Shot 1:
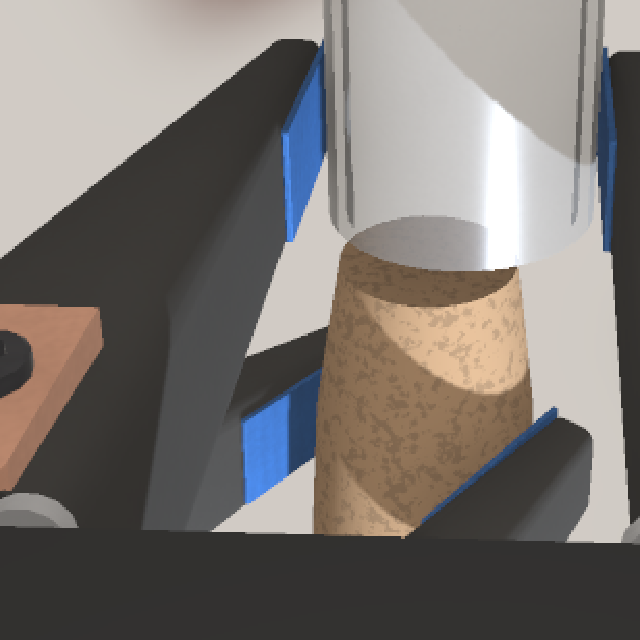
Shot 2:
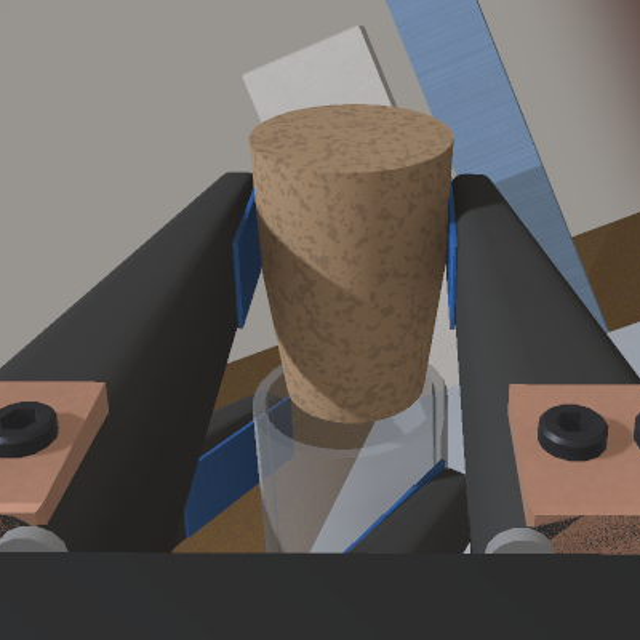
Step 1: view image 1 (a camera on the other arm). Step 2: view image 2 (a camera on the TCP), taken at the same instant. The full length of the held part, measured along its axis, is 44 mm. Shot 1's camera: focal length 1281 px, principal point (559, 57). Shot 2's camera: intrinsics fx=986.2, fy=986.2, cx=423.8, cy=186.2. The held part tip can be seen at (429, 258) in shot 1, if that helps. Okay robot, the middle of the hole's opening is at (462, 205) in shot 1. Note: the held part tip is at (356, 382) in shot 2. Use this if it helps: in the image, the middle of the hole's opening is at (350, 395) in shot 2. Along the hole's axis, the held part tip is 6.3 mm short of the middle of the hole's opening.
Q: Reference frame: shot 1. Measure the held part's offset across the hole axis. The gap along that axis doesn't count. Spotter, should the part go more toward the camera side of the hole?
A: No

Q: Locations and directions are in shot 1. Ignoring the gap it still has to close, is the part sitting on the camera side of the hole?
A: Yes

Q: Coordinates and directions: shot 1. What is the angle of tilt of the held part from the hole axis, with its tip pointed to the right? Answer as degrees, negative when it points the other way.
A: 1

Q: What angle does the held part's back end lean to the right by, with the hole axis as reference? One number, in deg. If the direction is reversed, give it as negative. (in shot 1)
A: -1

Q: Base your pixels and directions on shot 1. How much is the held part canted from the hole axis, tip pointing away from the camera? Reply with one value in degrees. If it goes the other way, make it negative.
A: -1
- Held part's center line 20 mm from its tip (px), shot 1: (426, 386)
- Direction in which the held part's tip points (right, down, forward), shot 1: [0.06, -0.93, -0.36]
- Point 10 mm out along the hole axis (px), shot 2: (348, 347)
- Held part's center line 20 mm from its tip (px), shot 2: (354, 277)
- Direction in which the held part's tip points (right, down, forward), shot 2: [-0.01, 0.92, 0.38]
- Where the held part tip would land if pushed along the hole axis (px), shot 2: (357, 412)
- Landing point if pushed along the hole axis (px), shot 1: (429, 215)
